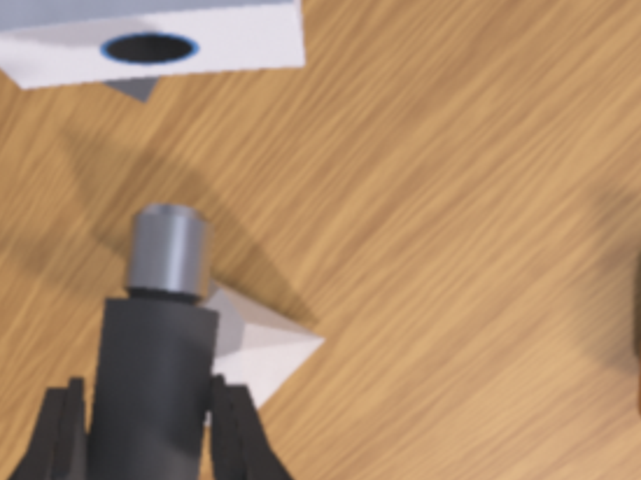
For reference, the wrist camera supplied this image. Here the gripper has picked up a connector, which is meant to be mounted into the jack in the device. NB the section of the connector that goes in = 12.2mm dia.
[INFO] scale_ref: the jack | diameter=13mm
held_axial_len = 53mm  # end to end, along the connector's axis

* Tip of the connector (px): (173, 209)
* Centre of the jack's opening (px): (149, 49)
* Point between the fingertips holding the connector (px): (147, 413)
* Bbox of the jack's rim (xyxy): [105, 34, 193, 63]
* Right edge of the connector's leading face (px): (203, 213)
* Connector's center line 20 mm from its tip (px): (157, 346)
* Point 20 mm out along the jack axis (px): (153, 179)
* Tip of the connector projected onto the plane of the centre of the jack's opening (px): (168, 51)

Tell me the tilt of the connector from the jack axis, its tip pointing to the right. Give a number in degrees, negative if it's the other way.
8

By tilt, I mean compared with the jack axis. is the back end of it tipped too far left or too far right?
left

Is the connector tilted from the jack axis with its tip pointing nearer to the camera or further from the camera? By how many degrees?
2° nearer

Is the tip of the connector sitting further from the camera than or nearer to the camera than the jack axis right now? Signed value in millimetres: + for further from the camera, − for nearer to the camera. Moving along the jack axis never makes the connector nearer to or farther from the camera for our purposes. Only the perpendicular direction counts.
1
